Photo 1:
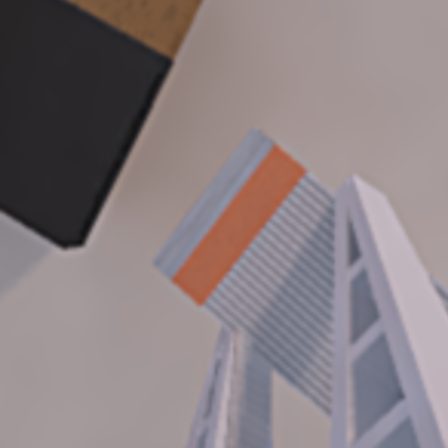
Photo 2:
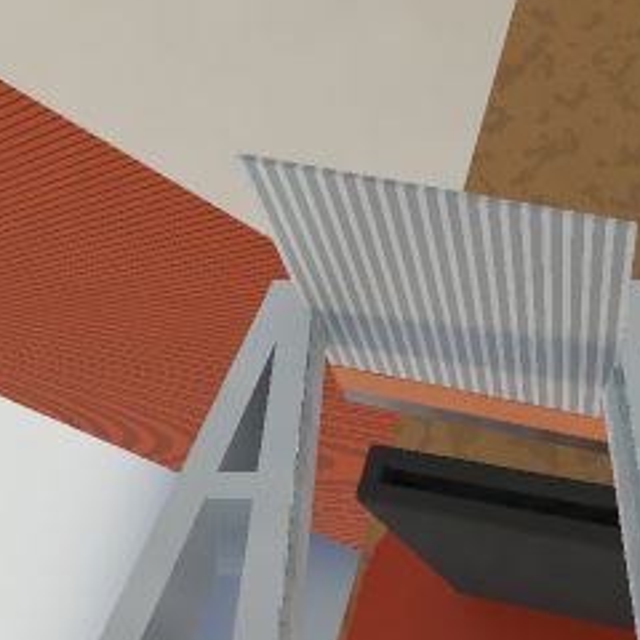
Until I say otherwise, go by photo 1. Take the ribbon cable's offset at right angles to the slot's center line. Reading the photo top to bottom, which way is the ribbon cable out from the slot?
Toward the top

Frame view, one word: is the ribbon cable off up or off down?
up

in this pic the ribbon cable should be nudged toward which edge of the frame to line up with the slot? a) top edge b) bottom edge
b

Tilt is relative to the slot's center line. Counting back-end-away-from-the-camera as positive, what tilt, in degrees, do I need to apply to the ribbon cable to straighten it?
-2 degrees

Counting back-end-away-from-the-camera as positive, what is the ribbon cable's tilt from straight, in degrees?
2 degrees

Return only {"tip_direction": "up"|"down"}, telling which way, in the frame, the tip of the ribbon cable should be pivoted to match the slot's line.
{"tip_direction": "down"}

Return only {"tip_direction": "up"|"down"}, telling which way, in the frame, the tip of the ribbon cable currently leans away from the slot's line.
{"tip_direction": "up"}

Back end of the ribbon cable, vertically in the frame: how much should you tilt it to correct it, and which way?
10°, up

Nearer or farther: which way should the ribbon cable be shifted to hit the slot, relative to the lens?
Nearer
